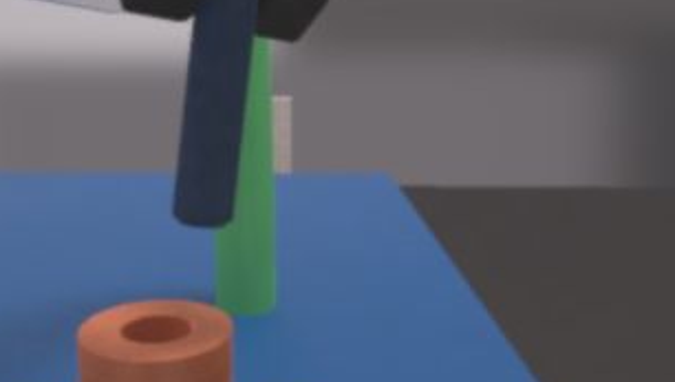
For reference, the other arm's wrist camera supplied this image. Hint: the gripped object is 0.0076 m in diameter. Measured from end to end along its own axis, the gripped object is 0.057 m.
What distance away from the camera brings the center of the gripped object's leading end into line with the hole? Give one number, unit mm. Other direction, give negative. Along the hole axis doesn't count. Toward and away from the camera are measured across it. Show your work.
Tip at (201, 223), hole at (156, 327)
Gap along the axis ≈ 13.7 mm
Pushed straight in, it lands at (201, 331)
Its miss has a component of 6.2 px toward the camera
Scale that way ≈ 3.22 px/mm
Offset = 6.2 / 3.22 = 1.9 mm
Answer: +1.9
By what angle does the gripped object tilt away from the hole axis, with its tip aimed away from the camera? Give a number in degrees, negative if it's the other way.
-2
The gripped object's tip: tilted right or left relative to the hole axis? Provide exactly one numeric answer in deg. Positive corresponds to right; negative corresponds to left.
-6
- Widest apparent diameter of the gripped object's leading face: 47 px
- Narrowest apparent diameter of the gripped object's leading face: 9 px
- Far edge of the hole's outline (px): (158, 314)
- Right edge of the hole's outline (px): (192, 325)
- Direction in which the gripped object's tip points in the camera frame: [-0.11, 0.99, 0.04]
